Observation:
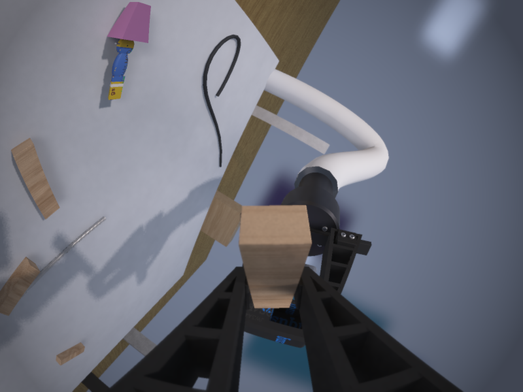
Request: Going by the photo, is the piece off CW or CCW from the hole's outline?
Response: It's off 18.3° CCW.
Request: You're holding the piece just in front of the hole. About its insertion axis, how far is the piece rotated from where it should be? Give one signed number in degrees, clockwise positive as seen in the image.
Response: -18.3°
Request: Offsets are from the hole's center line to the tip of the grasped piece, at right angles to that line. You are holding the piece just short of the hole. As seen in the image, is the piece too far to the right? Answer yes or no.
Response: No
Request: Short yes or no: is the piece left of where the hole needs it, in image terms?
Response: Yes
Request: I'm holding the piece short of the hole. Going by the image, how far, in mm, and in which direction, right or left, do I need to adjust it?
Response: 11.2 mm, right
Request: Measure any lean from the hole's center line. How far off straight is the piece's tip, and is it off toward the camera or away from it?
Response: 6.8°, away from the camera
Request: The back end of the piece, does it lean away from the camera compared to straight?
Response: No
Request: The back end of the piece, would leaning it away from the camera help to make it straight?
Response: Yes
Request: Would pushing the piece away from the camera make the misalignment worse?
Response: Yes
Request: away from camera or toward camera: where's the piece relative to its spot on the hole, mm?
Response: away from camera, 3.6 mm
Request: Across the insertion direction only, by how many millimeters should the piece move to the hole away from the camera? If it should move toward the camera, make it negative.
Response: -3.6 mm
